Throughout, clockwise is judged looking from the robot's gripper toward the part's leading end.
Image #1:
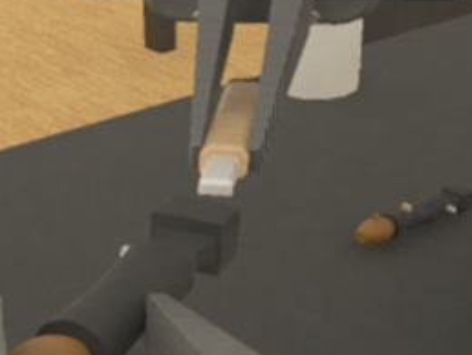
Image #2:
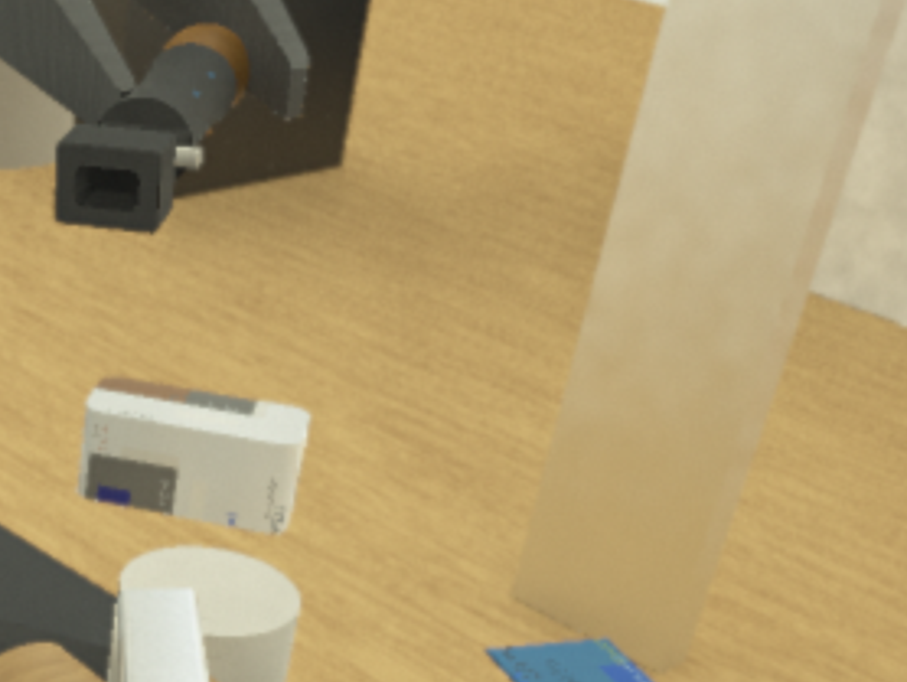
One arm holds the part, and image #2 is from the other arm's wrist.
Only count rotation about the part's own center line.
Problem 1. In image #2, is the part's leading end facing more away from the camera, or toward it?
toward
